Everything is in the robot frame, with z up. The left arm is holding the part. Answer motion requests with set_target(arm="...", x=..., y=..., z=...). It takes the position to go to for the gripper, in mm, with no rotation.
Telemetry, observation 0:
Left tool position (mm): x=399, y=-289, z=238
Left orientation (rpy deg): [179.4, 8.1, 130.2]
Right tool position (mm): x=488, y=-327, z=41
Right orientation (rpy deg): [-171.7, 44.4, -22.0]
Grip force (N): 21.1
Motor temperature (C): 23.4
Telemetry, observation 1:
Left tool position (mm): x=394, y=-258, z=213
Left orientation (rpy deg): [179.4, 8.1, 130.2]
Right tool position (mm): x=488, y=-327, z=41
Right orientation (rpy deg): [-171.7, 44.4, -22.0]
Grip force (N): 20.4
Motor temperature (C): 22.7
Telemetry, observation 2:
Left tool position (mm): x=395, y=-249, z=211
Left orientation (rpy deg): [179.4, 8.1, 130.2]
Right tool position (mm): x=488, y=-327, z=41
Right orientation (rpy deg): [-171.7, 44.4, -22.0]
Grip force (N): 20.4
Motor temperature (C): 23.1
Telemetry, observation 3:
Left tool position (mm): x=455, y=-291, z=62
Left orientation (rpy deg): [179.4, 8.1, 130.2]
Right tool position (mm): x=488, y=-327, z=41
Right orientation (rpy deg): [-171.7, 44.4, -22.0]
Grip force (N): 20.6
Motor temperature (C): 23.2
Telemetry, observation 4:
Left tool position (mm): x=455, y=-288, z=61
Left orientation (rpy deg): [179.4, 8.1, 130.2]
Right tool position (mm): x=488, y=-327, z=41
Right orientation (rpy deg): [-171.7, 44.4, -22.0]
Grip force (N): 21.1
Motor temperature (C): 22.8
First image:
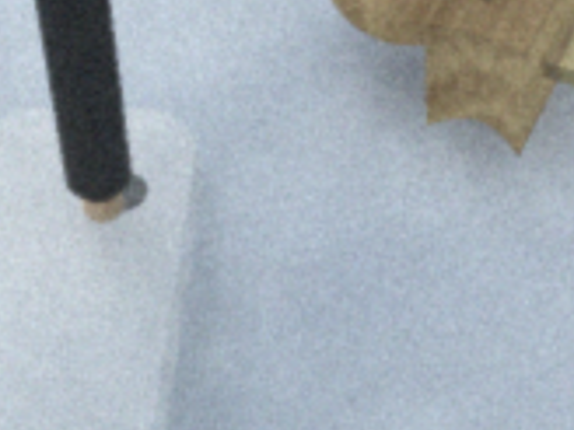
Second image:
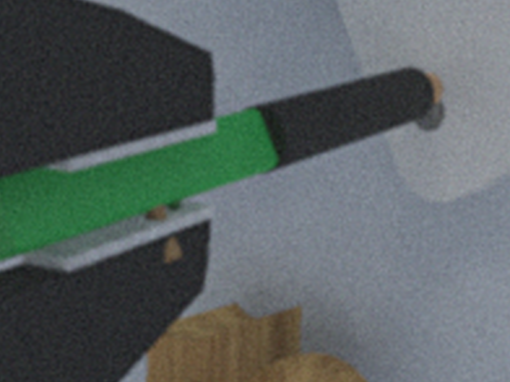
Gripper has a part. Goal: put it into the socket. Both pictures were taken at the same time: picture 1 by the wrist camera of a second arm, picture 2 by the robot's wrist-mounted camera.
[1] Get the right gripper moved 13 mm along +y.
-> set_target(arm="right", x=488, y=-314, z=41)

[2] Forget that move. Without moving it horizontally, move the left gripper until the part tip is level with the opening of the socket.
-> set_target(arm="left", x=455, y=-288, z=60)

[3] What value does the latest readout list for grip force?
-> 21.1 N
